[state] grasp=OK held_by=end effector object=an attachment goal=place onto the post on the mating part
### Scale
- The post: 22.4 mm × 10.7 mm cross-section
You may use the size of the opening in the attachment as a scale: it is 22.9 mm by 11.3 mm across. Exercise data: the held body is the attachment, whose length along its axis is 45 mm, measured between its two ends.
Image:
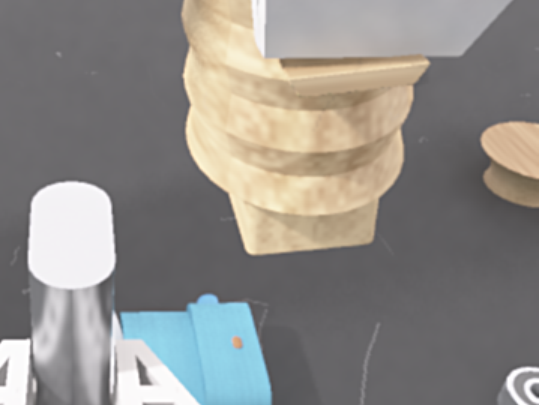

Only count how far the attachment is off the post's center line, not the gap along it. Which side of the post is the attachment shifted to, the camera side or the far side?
The far side, 10.3 mm.
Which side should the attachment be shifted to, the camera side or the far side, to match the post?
The camera side, 10.3 mm.
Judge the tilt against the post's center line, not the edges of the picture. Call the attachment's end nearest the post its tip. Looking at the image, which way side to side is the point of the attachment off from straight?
Right
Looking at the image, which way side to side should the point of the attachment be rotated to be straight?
Left
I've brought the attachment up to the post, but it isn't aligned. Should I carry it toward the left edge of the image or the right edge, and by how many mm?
The left edge, 27.2 mm
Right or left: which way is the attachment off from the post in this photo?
It's off to the right.
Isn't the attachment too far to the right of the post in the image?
Yes
